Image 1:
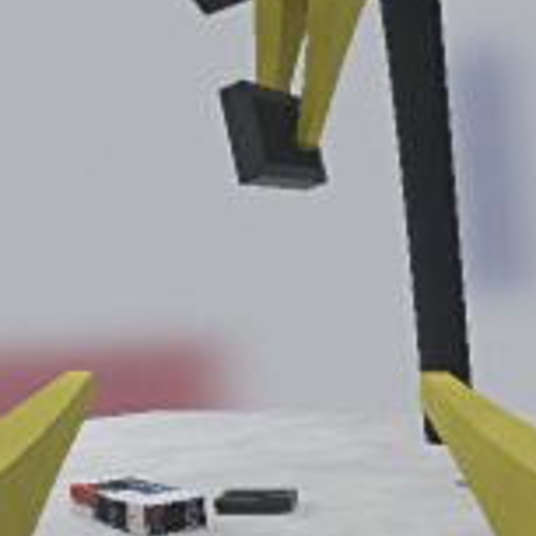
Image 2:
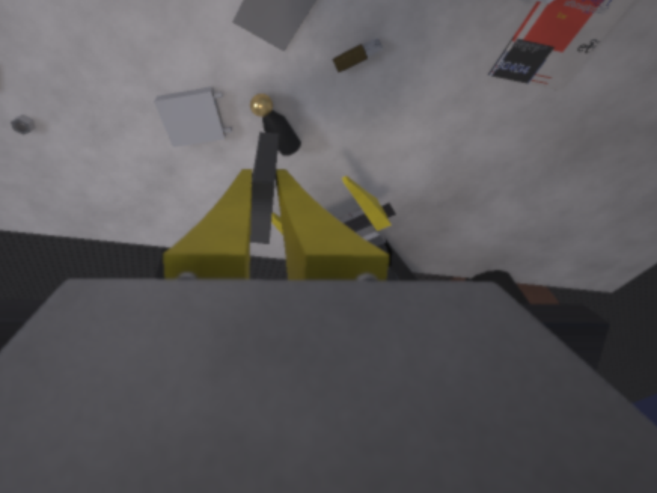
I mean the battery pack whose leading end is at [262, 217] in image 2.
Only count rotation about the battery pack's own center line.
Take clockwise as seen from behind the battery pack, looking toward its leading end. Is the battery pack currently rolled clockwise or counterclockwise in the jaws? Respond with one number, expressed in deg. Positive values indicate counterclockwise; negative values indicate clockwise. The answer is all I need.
-6
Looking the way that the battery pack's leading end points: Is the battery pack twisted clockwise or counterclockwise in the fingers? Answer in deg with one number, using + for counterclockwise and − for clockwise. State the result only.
-6
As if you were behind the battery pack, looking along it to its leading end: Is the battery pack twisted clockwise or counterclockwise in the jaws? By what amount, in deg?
Clockwise, 6°
